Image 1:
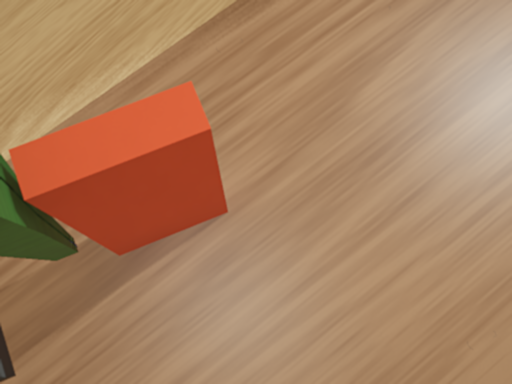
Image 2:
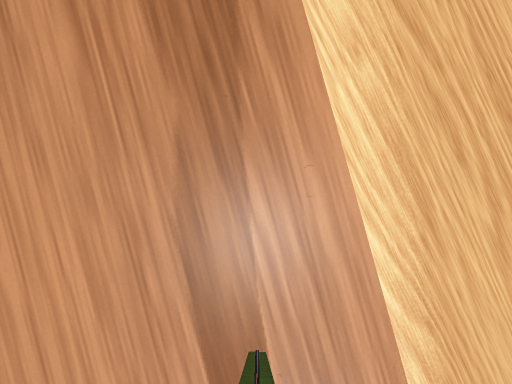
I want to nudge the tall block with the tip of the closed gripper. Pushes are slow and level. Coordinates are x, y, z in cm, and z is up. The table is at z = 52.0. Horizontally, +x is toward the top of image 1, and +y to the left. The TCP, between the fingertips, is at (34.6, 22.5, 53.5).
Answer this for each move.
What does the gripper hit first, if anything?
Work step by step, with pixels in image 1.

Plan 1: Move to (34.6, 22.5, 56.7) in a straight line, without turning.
Path of the gripper's tip: (66, 250) to (37, 236)
Height above the table: 1.5 cm to 4.7 cm
Nothing is in the way.
Answer: Nothing
